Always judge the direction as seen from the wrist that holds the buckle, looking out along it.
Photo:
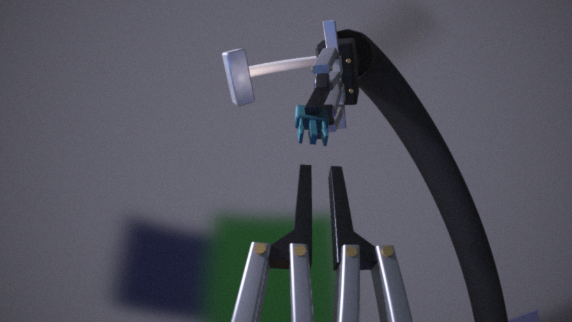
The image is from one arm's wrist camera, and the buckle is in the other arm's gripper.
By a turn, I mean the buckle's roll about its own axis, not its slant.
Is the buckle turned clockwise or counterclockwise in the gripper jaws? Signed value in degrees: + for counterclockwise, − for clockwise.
15.4
